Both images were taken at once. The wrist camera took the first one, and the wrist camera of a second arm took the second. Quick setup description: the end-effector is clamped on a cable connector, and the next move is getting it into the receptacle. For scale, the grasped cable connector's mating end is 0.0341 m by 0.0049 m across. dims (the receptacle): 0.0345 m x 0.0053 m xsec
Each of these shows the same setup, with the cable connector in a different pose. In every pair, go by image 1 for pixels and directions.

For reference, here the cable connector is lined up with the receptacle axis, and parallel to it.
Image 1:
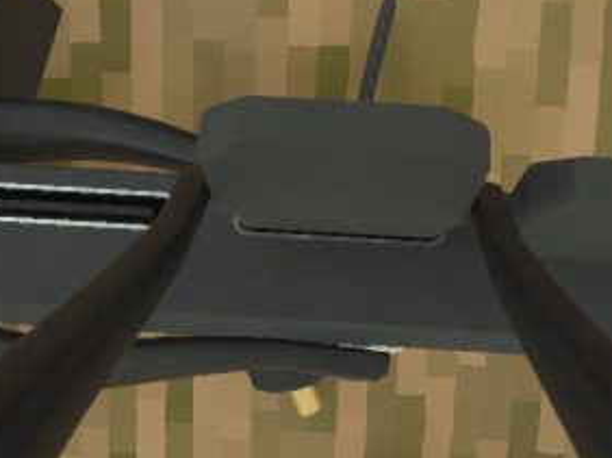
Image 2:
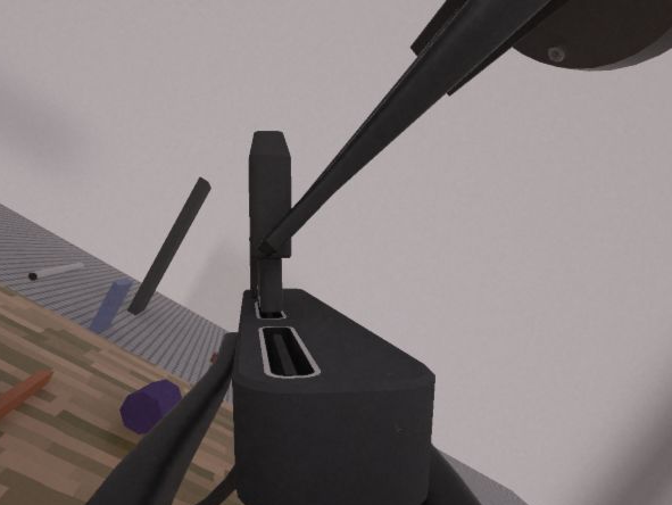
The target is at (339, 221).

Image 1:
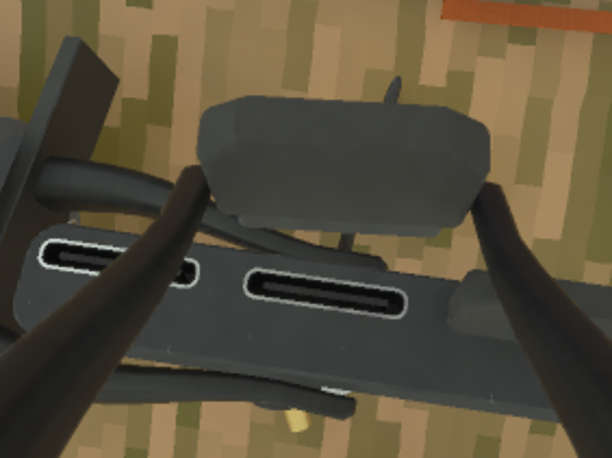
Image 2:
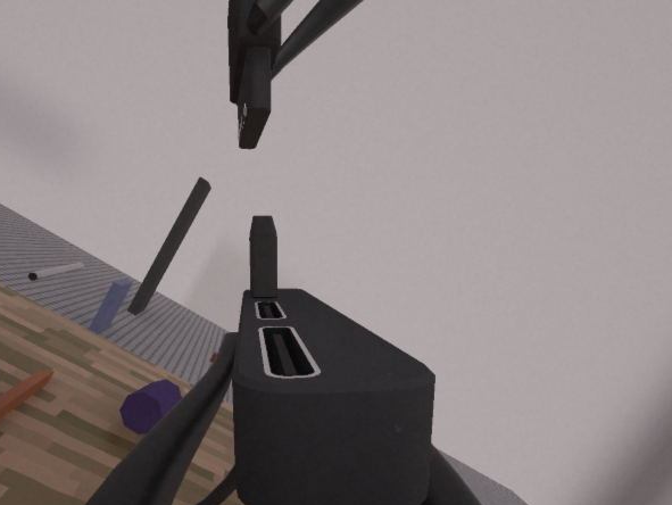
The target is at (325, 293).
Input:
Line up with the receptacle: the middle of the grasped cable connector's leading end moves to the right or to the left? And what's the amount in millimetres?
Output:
Left, 2.3 mm
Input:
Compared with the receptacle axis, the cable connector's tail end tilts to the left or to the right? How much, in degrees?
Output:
0.0°
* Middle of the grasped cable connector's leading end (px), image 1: (339, 219)

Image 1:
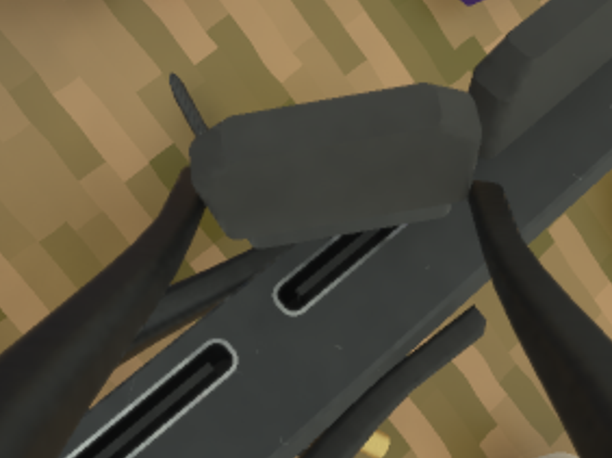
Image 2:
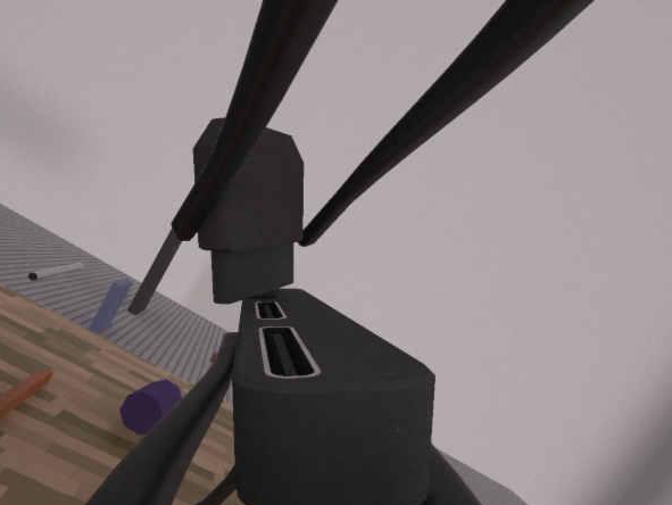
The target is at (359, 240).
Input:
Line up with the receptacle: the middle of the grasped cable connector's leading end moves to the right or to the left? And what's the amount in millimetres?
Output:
Right, 2.0 mm
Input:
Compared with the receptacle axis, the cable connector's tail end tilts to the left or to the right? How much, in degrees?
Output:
Left, 4.1°
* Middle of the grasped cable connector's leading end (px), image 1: (348, 220)

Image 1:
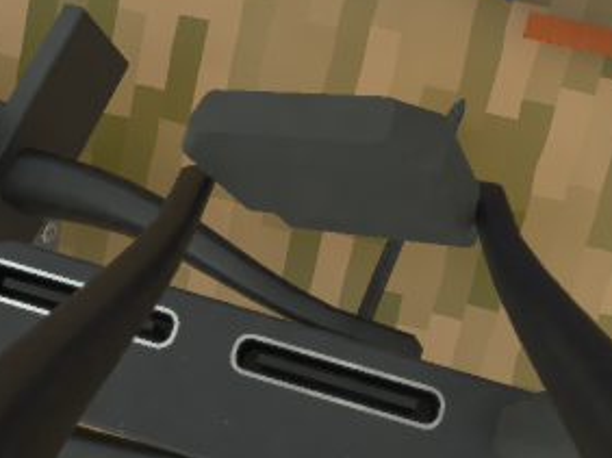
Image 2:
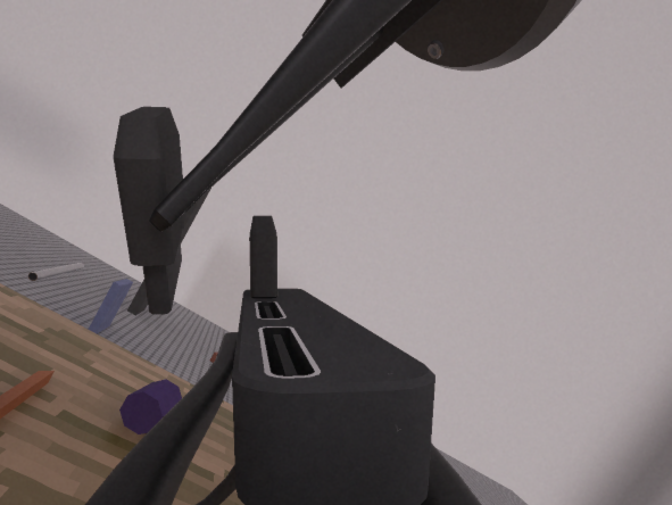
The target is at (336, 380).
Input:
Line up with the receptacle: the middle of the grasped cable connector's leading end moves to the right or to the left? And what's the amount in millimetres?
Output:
Left, 6.9 mm
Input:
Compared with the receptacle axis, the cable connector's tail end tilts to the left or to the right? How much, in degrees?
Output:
Left, 20.4°
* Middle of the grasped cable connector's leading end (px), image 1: (378, 224)

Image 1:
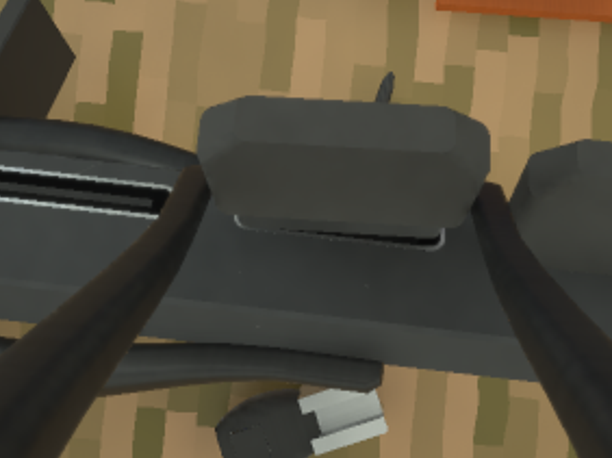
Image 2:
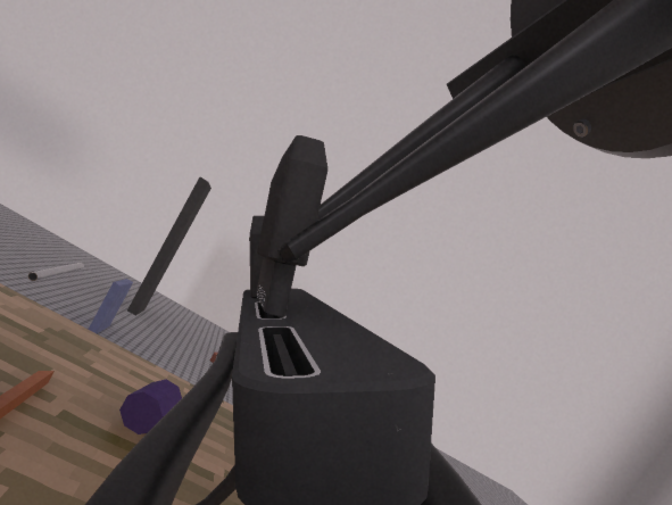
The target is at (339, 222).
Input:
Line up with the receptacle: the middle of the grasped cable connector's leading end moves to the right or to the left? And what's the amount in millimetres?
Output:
Right, 0.1 mm
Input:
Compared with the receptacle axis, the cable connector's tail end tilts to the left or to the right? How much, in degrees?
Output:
Left, 1.3°
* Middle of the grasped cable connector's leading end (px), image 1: (339, 219)

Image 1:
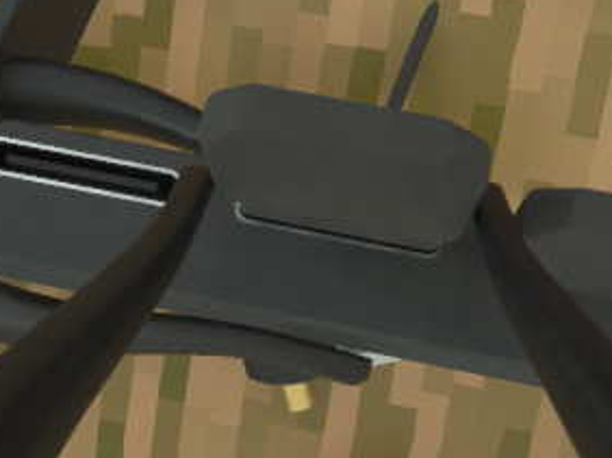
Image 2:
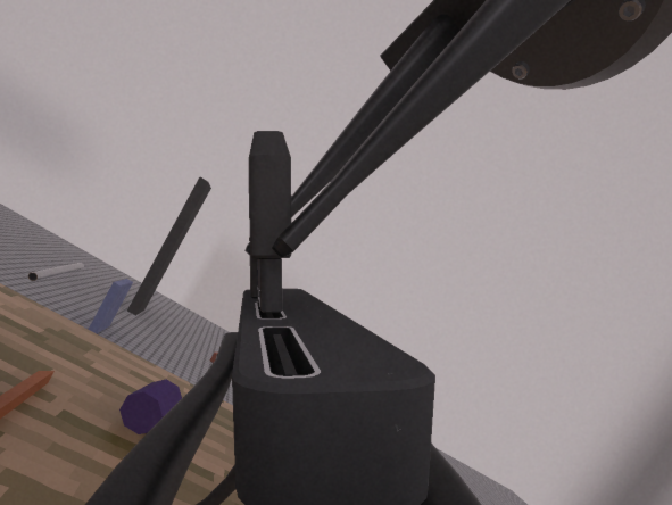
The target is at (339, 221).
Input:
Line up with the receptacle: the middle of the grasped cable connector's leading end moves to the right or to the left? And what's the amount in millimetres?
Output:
Left, 0.1 mm
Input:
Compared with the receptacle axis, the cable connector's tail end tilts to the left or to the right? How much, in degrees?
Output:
0.0°
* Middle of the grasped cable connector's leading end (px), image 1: (339, 219)
